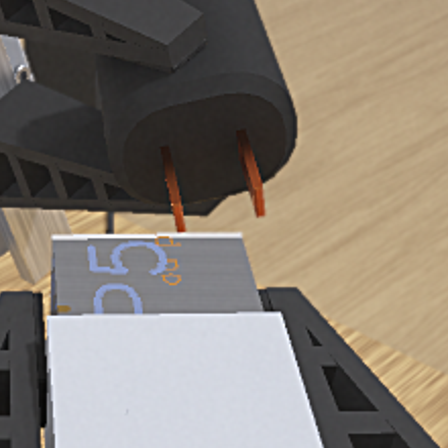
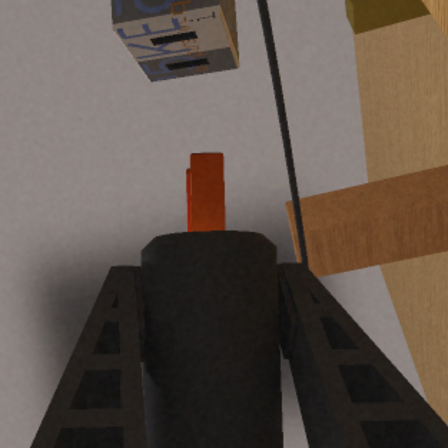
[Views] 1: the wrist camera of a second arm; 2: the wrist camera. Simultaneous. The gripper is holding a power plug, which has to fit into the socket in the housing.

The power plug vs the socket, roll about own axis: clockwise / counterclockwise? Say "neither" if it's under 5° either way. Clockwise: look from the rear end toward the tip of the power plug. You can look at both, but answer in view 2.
clockwise
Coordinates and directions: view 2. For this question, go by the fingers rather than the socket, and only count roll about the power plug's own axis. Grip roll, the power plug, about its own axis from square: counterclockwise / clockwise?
counterclockwise
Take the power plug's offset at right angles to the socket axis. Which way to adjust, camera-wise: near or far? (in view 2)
Near.
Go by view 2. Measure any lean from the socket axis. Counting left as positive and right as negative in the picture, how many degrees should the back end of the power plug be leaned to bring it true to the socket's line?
-2.2°
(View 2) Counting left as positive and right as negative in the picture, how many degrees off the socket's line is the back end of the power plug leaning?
2.2°
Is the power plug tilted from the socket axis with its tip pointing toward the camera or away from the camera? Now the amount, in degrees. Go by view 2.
toward, 0.4°
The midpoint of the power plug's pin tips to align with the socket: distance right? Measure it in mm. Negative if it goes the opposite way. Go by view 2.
-3
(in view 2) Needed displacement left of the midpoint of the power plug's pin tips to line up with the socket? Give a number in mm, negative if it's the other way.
3
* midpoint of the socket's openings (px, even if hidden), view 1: (140, 281)
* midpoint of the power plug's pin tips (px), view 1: (219, 211)
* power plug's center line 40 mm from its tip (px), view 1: (184, 74)
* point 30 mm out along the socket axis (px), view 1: (120, 162)
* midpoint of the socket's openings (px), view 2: (181, 52)
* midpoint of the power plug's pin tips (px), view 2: (203, 161)
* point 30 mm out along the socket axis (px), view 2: (191, 213)
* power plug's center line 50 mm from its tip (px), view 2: (210, 414)
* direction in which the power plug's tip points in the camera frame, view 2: [-0.02, -1.00, 0.08]
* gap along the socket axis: 17 mm
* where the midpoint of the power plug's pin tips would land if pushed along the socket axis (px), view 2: (198, 77)
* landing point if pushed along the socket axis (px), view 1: (239, 283)
